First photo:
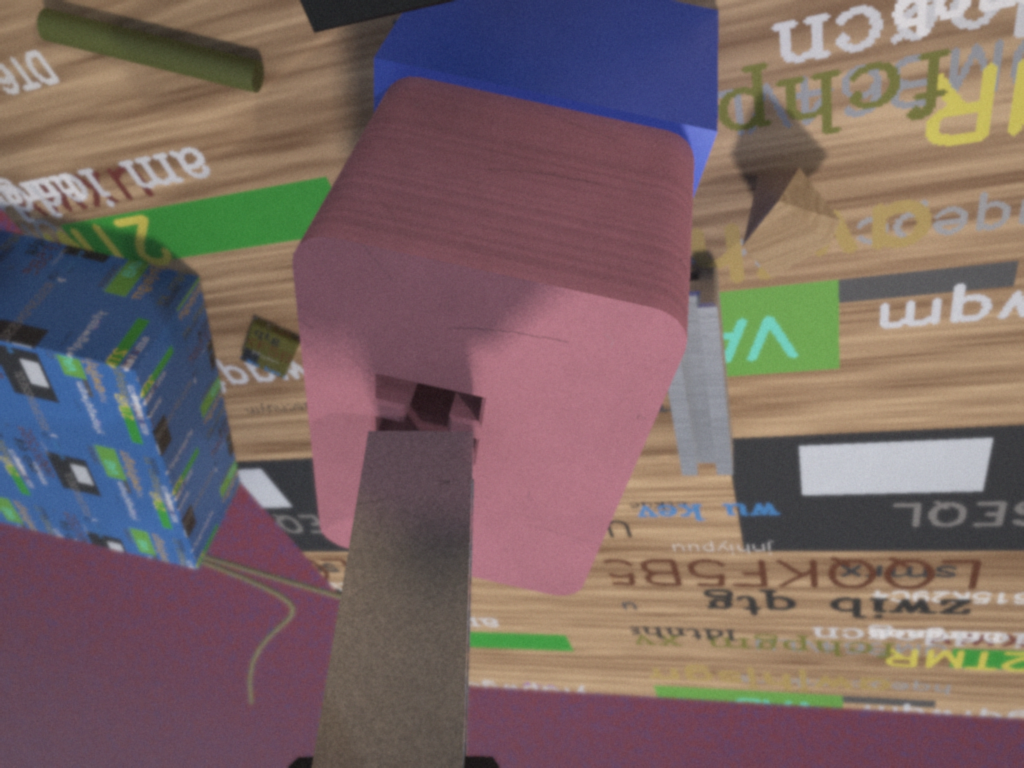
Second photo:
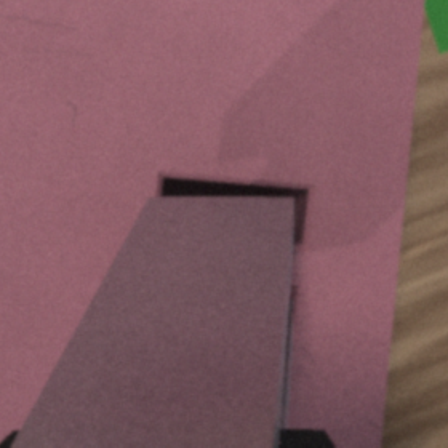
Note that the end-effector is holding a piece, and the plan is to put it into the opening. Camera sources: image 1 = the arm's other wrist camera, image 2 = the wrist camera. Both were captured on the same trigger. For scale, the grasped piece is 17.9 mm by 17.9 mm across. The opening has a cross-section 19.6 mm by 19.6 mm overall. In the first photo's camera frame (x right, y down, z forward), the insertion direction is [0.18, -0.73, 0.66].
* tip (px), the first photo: [423, 462]
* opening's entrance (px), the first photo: [425, 421]
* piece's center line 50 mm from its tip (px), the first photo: [398, 743]
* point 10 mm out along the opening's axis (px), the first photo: [411, 464]
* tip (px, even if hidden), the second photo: [221, 268]
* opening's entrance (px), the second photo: [228, 260]
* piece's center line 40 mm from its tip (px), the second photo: [187, 400]
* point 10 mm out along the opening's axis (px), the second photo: [237, 275]
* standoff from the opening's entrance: 0.009 m
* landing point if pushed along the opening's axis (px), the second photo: [213, 255]
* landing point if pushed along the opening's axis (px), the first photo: [435, 425]
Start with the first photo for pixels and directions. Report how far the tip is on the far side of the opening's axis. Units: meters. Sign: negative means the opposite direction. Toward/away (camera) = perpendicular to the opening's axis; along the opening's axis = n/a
0.000
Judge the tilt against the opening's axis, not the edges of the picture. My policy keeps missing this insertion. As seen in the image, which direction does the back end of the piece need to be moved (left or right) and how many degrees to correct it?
Left, 9 degrees
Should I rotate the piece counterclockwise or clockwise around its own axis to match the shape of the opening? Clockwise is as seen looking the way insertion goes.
clockwise
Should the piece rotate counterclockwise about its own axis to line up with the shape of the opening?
no
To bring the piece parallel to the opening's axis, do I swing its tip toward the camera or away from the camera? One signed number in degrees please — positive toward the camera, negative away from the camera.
+8
